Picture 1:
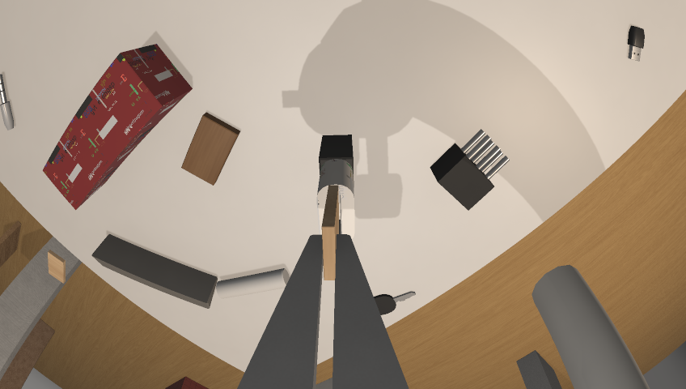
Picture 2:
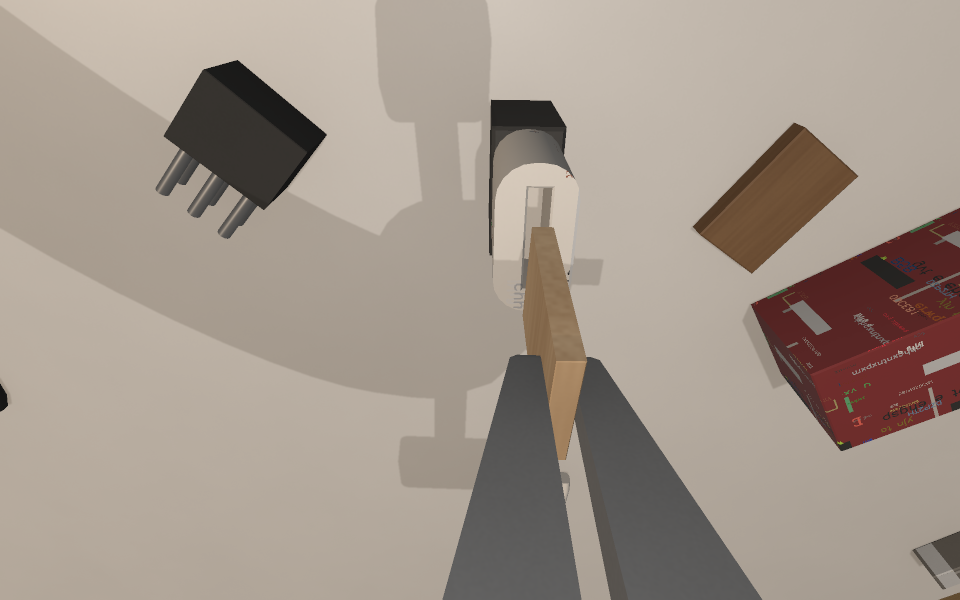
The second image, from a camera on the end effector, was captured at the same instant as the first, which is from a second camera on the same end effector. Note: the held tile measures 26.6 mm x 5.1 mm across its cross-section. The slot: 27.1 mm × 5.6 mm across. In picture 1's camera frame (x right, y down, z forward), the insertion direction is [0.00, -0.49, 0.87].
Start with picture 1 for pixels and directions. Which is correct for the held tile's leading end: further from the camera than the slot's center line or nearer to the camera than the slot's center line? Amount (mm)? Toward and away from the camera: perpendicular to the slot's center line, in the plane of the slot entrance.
nearer, 7 mm
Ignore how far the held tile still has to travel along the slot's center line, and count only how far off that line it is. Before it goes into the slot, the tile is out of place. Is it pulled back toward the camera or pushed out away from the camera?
Pulled back
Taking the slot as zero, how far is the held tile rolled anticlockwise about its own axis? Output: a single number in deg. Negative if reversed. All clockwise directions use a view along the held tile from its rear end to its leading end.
-1
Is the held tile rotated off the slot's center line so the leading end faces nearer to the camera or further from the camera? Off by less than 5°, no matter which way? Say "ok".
further
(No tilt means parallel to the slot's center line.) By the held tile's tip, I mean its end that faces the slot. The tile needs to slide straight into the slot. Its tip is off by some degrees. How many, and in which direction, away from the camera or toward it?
6 degrees, away from the camera.
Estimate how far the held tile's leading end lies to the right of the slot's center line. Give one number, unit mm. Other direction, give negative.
-1
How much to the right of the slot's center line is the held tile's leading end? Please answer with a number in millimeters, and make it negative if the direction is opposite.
-1
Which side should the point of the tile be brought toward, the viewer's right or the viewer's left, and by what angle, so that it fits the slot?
The viewer's left, 2°
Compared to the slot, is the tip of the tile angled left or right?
Right.
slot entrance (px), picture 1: [335, 217]
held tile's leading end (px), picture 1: [334, 208]
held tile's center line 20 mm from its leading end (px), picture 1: [332, 226]
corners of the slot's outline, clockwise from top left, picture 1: [329, 195], [339, 195], [341, 237], [331, 237]
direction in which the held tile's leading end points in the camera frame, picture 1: [0.02, -0.39, 0.92]
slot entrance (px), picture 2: [536, 241]
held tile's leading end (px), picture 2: [537, 273]
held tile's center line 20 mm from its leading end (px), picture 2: [546, 325]
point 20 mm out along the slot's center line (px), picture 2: [544, 280]
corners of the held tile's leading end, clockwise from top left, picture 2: [531, 226], [553, 226], [541, 315], [522, 315]
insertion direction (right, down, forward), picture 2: [0.01, -0.51, 0.86]
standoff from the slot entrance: 3 mm
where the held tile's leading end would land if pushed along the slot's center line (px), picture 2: [536, 268]
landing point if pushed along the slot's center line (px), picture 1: [334, 205]
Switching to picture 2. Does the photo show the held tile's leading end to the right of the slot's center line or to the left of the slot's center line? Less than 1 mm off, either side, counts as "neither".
left
